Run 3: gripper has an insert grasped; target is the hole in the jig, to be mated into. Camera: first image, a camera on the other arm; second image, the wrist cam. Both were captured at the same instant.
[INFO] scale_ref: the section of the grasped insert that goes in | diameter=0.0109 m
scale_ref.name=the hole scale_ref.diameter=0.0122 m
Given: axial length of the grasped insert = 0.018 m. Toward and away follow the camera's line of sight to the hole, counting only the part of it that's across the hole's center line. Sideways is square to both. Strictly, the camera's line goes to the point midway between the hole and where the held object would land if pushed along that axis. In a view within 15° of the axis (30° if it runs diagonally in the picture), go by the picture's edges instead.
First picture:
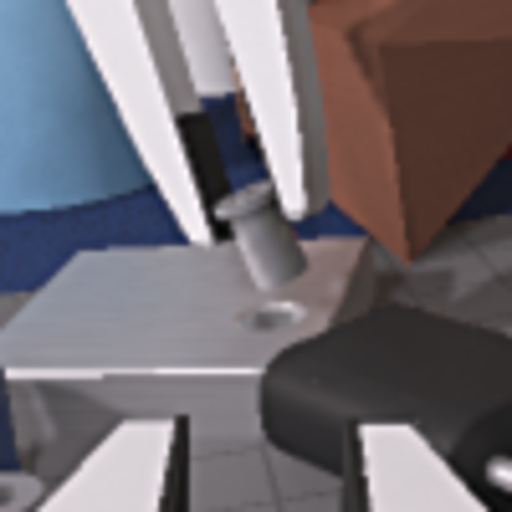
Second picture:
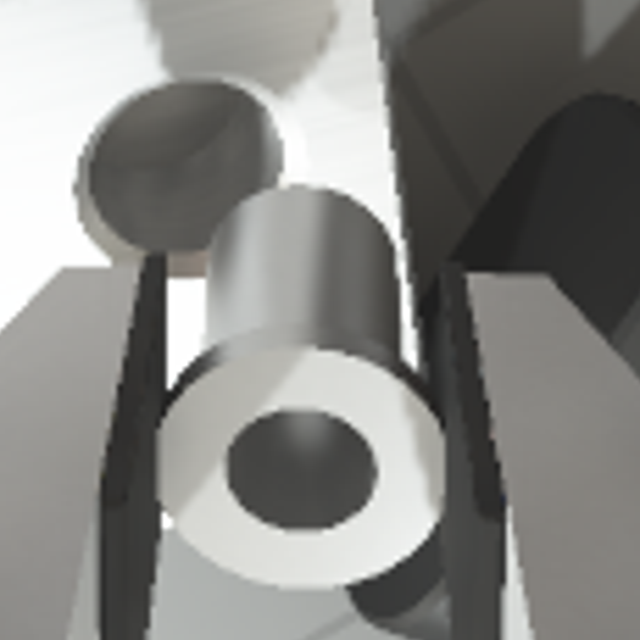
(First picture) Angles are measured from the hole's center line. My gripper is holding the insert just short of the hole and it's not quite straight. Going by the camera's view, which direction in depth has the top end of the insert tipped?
Away from the camera

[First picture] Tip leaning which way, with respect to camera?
Toward the camera.

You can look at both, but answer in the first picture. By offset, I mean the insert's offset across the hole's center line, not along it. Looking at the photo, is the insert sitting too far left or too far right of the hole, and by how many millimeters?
Too far right, 4 mm

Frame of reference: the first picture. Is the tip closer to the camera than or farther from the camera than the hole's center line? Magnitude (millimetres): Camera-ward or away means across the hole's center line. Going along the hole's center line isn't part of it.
closer, 3 mm

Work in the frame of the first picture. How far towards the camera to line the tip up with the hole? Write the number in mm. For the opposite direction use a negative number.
-3

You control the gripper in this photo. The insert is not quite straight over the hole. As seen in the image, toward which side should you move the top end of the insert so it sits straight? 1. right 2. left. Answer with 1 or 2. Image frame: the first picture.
1

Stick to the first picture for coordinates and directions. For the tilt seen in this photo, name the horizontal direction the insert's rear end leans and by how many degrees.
Left, 15°

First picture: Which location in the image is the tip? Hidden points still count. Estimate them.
[283, 277]

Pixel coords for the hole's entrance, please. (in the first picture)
[269, 316]

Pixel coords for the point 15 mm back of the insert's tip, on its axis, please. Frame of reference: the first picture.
[254, 206]

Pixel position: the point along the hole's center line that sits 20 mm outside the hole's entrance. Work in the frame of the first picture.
[256, 219]

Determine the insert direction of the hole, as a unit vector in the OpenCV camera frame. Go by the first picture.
[0.15, 0.96, 0.23]

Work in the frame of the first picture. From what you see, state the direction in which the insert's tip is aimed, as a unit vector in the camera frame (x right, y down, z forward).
[0.39, 0.92, 0.10]

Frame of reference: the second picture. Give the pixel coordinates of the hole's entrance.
[191, 178]

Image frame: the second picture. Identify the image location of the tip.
[302, 266]

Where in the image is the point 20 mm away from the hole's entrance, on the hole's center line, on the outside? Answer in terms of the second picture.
[278, 377]

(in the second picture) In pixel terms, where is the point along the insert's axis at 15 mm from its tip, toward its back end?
[301, 434]

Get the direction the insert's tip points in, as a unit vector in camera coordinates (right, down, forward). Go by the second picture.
[0.08, -0.38, 0.92]

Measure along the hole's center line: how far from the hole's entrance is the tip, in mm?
9 mm

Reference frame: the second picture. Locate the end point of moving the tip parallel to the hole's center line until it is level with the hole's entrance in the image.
[263, 187]

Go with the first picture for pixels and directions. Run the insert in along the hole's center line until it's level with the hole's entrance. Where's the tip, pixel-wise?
[288, 318]

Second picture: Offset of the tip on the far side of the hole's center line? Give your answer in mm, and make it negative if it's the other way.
3

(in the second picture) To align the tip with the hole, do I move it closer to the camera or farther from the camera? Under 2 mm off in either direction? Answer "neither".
closer
